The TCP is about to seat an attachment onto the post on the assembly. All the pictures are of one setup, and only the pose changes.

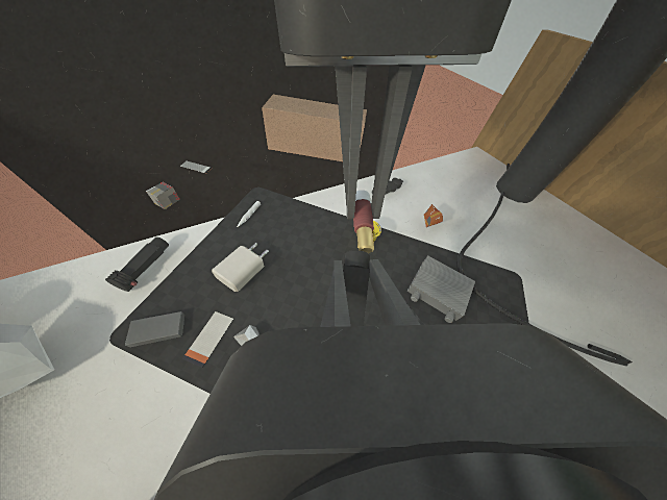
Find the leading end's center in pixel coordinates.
(357, 255)
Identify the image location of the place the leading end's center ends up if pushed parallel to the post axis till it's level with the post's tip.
(357, 251)

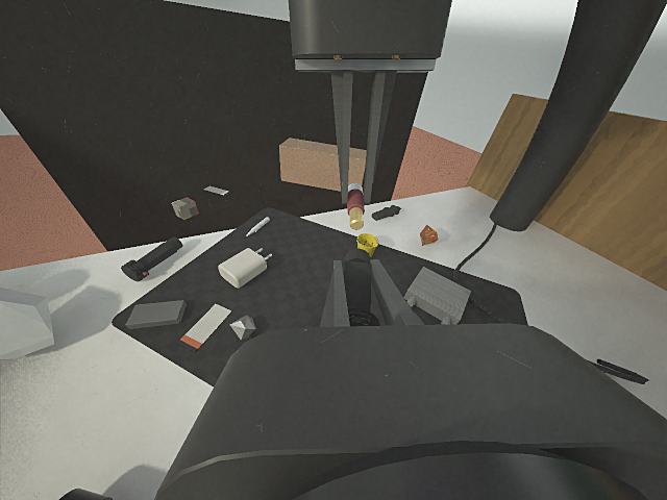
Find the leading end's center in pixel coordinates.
(357, 257)
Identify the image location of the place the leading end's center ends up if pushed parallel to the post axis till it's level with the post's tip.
(356, 229)

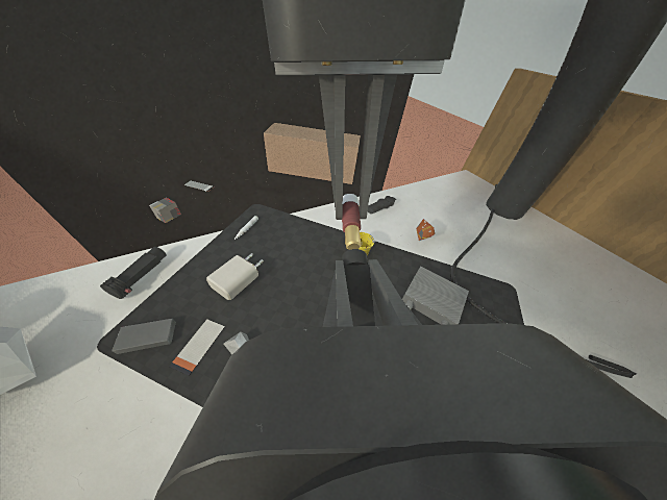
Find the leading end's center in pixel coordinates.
(354, 256)
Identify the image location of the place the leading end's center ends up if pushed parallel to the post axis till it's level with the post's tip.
(353, 247)

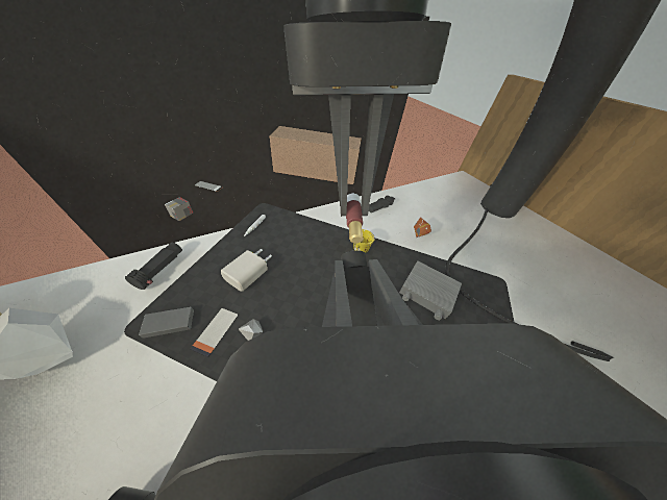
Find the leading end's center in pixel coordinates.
(352, 255)
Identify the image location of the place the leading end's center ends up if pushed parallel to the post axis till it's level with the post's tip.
(350, 225)

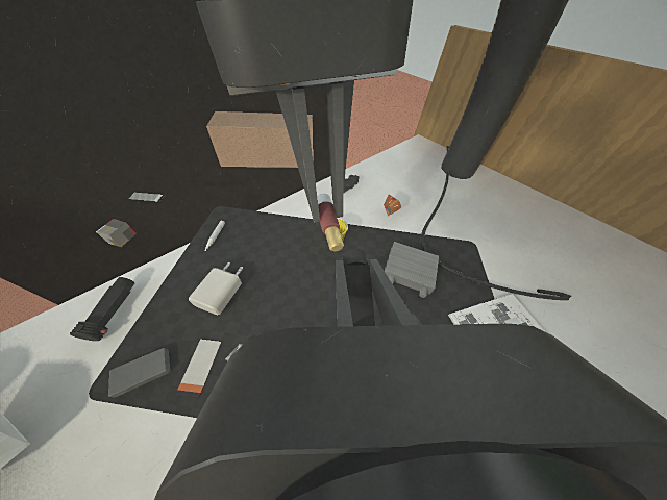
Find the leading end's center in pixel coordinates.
(354, 256)
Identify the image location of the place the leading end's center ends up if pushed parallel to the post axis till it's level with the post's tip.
(348, 240)

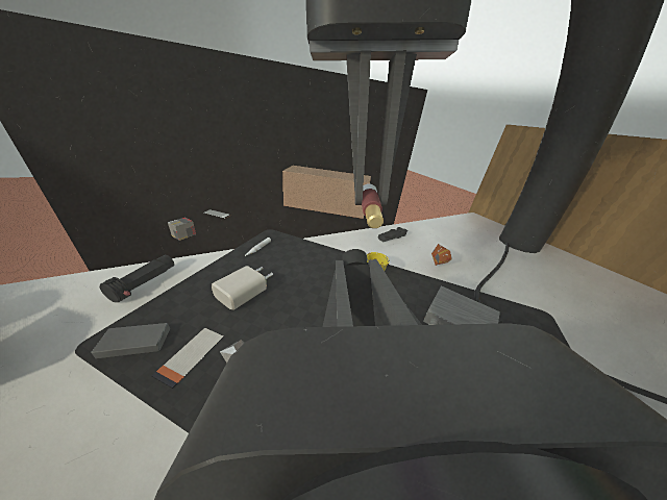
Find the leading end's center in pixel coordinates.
(354, 256)
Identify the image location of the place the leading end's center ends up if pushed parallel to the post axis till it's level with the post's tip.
(353, 247)

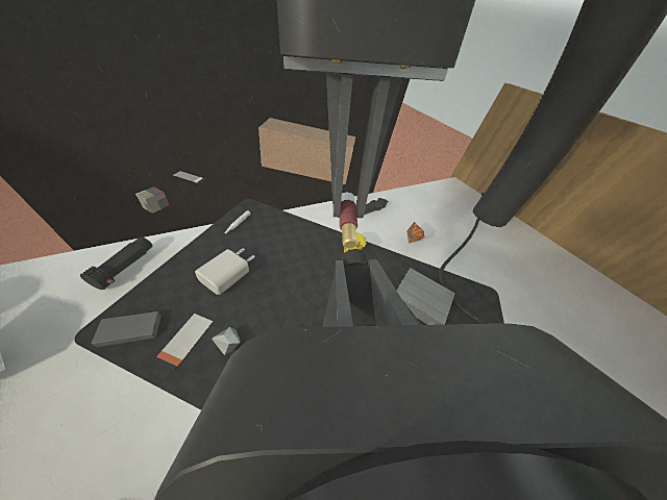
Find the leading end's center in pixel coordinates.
(354, 255)
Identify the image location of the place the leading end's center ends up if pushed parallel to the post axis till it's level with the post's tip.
(353, 243)
